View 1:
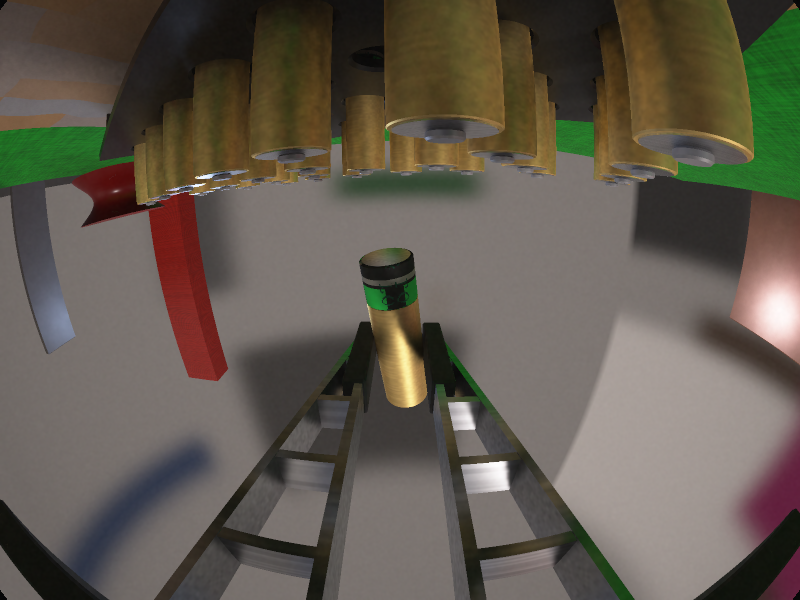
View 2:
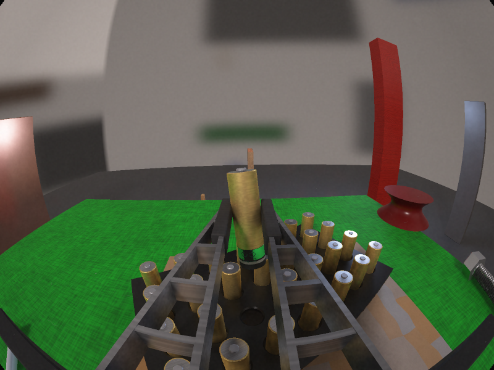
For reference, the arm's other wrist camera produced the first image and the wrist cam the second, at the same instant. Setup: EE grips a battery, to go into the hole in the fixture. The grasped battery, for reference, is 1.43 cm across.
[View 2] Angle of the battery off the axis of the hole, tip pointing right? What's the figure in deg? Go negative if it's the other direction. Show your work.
Tip at (253, 262)
50 mm back along its center line: (241, 170)
If it were straight, that would be at (252, 172)
The difference has a component of 11.6 px left
At about 2.19 px/mm, that's 11.6 / 2.19 = 5.3 mm
Its back end leans asin(5.3 / 50) = 6° that way, so its tip points right
Answer: +6

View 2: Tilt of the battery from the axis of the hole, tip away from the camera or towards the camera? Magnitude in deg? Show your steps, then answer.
Tip at (253, 262)
50 mm back along its center line: (241, 170)
If it were straight, that would be at (252, 172)
The difference has a component of 3.3 px away from the camera
At about 0.48 px/mm, that's 3.3 / 0.48 = 6.9 mm
Its back end leans asin(6.9 / 50) = 8° that way, so its tip points towards the camera
Answer: 8° towards
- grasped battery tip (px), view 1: (385, 256)
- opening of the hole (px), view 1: (383, 60)
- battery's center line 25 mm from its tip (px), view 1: (397, 334)
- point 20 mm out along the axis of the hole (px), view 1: (384, 132)
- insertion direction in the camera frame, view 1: [-0.02, -0.93, -0.36]
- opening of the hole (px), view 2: (252, 315)
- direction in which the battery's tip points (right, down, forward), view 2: [0.12, 0.98, 0.15]
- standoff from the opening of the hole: 51.8 mm
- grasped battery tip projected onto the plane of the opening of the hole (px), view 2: (252, 315)
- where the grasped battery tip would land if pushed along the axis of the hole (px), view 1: (381, 61)
